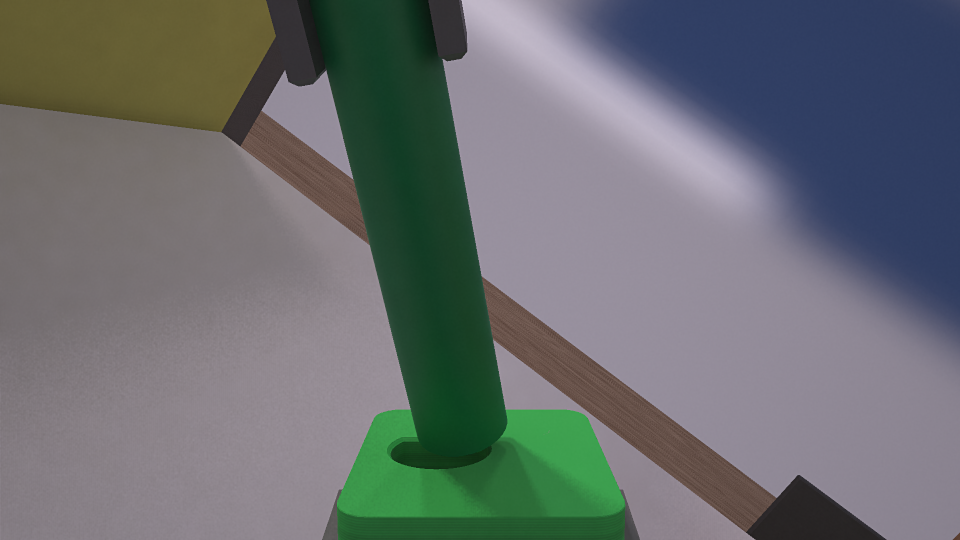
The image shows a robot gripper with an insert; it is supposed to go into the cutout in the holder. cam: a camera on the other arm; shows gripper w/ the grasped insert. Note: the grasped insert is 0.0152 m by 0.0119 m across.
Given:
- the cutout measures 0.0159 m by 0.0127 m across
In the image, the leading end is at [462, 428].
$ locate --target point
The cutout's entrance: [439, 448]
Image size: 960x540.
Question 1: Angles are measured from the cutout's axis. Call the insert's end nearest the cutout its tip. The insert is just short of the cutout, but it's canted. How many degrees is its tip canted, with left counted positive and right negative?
-10°
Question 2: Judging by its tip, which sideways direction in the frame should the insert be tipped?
Left
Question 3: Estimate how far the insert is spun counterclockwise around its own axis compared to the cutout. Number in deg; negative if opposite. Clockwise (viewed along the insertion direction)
+1
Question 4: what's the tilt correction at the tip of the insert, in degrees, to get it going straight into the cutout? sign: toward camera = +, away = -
+18°
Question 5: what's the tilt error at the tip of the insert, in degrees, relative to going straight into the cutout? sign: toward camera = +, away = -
-18°
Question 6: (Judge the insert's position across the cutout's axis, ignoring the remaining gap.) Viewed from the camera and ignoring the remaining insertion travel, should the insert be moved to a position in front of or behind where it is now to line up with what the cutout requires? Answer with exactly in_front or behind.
in_front
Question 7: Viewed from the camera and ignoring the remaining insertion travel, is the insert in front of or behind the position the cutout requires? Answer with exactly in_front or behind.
behind
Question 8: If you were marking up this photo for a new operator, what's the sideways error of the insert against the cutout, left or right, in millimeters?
Right, 3.8 mm
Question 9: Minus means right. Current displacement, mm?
-3.8 mm
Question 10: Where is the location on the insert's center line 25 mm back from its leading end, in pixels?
[434, 296]
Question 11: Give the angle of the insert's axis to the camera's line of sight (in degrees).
53
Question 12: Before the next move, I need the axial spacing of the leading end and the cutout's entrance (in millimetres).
2.5
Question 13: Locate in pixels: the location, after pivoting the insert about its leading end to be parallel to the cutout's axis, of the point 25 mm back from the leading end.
[462, 279]
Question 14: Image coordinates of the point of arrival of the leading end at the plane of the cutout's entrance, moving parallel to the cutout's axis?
[462, 443]
